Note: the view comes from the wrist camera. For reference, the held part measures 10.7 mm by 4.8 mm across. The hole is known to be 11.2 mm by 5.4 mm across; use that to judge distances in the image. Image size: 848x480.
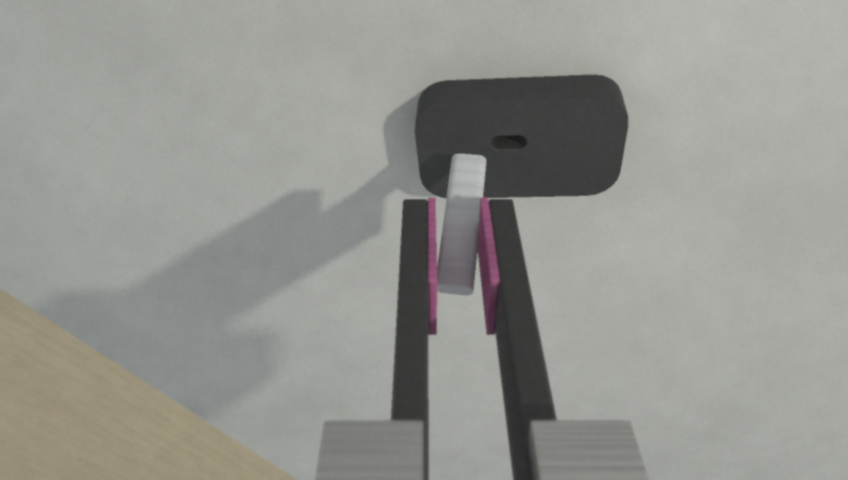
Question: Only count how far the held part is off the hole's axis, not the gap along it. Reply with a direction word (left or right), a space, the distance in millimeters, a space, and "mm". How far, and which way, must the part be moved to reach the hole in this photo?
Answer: right 13 mm
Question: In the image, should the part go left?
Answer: No
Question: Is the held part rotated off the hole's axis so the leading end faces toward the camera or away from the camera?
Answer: Toward
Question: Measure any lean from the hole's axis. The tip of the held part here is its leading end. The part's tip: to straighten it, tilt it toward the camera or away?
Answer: Away, by 9.5°.
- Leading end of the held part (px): (469, 159)
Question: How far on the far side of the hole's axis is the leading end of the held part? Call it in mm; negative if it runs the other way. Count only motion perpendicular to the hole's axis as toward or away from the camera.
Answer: 0
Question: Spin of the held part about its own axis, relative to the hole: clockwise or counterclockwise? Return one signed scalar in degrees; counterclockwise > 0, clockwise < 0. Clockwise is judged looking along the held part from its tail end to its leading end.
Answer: -4.5
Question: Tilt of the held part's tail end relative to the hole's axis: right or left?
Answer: Left
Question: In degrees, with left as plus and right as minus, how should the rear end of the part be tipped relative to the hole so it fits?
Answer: -4.5°
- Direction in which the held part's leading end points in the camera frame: [0.12, -0.82, 0.56]
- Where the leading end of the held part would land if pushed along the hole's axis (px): (469, 144)
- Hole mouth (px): (509, 142)
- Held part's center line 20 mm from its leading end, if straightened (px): (468, 202)
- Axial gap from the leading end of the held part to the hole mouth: 8 mm
